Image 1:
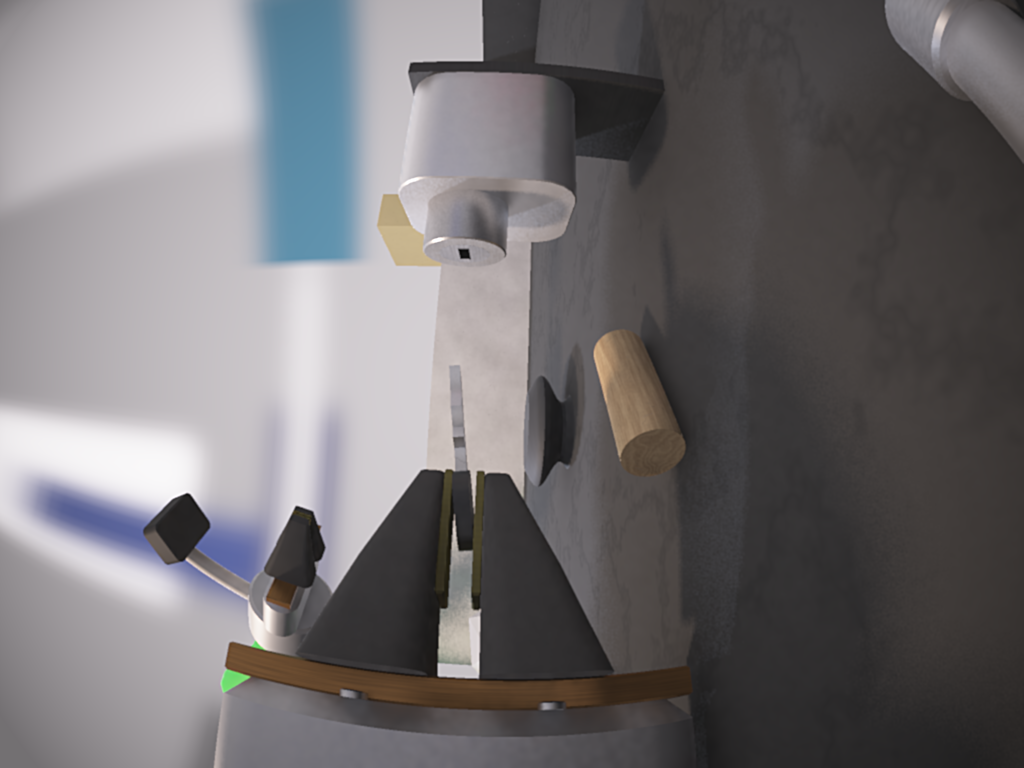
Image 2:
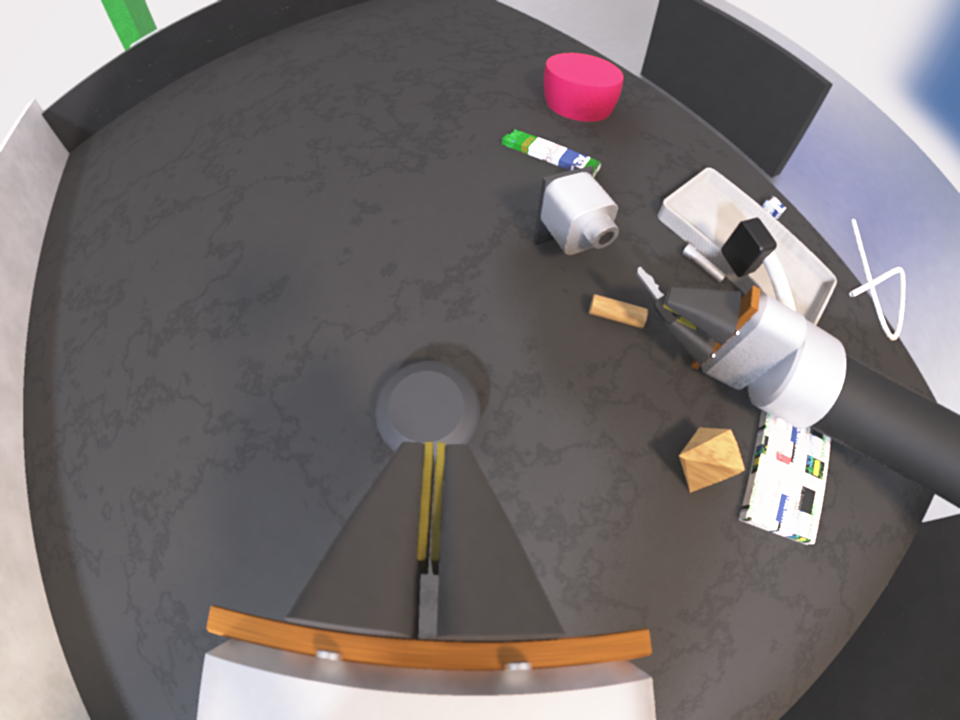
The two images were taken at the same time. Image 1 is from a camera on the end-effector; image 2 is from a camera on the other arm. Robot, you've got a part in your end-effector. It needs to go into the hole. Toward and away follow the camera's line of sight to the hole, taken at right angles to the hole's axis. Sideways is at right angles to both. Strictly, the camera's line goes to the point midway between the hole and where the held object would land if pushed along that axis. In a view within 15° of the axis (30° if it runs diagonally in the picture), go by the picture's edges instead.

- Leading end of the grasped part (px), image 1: (454, 366)
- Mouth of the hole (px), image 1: (464, 253)
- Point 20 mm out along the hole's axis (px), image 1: (459, 324)
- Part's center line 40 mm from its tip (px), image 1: (466, 530)
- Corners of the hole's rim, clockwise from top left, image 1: (457, 248), (469, 248), (470, 259), (460, 258)
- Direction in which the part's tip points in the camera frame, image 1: [-0.08, -0.98, 0.19]
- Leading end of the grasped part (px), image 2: (638, 268)
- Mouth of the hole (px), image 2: (606, 237)
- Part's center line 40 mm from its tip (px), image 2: (673, 314)
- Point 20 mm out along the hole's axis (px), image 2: (621, 258)
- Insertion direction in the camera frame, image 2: [-0.41, -0.83, 0.38]
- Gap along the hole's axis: 31.8 mm
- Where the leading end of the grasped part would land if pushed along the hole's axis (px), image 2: (613, 235)
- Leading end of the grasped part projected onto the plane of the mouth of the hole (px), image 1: (462, 244)
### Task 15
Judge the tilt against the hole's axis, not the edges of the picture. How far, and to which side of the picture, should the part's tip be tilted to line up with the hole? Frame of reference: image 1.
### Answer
6.0° to the right
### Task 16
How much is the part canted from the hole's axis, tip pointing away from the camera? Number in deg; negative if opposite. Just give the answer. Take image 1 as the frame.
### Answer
7.7
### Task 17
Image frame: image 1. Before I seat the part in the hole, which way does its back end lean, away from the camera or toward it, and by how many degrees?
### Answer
Toward the camera, by 7.7 degrees.
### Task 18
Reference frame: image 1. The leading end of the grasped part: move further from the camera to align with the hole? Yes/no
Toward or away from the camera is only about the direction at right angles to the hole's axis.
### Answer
Yes
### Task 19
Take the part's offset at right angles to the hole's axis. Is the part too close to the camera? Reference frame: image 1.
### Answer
Yes.
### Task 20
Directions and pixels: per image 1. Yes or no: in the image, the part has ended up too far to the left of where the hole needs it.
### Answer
Yes
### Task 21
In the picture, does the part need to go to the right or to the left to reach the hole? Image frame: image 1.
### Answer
It needs to go to the right.
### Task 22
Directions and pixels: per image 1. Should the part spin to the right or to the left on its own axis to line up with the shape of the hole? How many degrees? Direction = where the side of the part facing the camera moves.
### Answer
Left, 1.6°
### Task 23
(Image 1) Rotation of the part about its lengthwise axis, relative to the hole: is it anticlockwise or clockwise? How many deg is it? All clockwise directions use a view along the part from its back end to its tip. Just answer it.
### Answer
Clockwise, 1.6°
